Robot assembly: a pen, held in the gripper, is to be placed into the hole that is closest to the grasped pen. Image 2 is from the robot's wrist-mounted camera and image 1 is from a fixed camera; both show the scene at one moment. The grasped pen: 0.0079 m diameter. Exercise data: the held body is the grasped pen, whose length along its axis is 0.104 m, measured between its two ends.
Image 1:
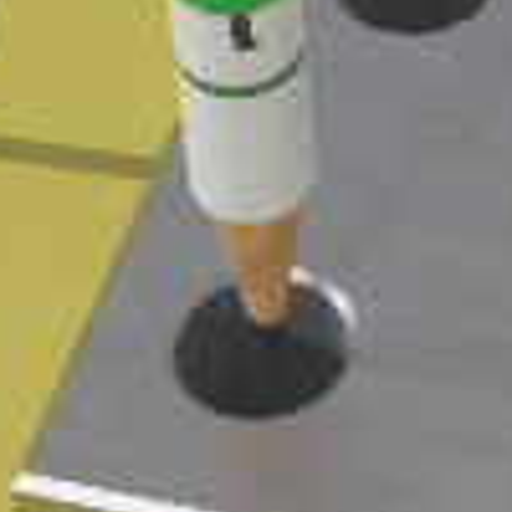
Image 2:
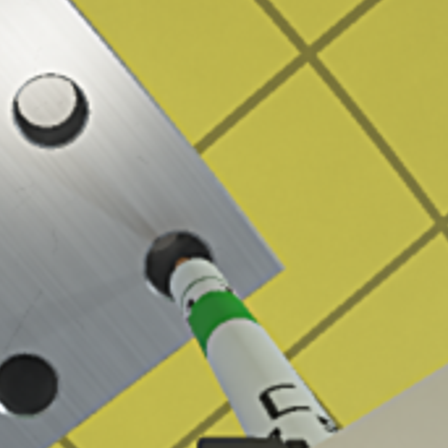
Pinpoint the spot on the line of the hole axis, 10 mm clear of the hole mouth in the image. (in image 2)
(188, 280)
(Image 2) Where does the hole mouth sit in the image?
(179, 266)
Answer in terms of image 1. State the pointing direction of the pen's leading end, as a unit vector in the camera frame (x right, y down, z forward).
[0.02, 0.79, 0.61]
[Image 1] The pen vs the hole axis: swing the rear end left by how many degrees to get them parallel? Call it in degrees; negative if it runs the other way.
0.0
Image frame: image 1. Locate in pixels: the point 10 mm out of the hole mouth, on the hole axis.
(251, 240)
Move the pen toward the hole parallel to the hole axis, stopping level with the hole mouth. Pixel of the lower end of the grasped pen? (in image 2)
(179, 259)
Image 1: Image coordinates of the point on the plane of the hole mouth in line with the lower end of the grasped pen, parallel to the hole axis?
(272, 354)
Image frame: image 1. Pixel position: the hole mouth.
(262, 341)
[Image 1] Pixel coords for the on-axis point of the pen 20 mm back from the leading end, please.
(250, 145)
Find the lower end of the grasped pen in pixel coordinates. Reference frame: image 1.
(272, 352)
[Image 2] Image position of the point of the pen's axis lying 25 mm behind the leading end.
(204, 297)
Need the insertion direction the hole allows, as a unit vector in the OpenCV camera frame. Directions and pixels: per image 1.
[0.02, 0.79, 0.61]
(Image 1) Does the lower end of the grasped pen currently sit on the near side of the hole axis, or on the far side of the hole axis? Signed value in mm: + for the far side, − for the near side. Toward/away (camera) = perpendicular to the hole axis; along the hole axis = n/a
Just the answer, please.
-1
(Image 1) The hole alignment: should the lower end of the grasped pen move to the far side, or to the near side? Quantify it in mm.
1 mm to the far side
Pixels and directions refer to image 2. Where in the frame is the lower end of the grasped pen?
(179, 259)
